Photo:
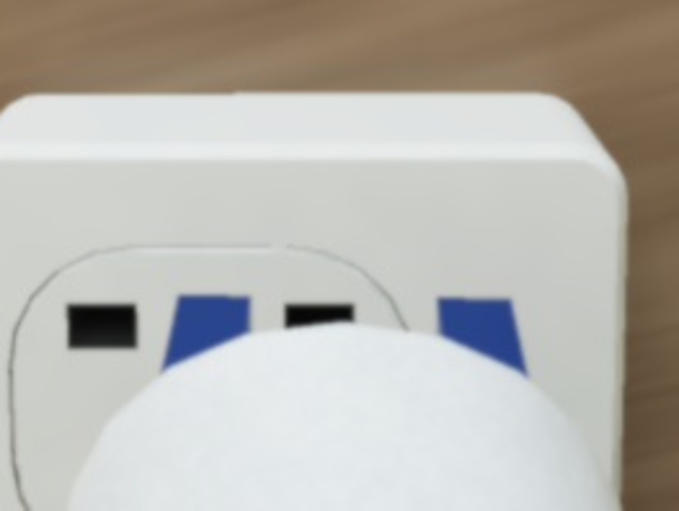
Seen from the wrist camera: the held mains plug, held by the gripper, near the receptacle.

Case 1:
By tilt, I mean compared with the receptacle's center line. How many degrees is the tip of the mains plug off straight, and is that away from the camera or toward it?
11°, toward the camera
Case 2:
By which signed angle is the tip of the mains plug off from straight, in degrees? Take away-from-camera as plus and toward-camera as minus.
-11°
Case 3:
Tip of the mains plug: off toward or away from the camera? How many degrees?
Toward, 11°
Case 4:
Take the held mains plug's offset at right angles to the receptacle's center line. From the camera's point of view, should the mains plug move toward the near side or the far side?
Toward the far side.
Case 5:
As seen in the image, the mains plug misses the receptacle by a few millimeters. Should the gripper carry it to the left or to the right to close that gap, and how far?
To the left, 12.3 mm
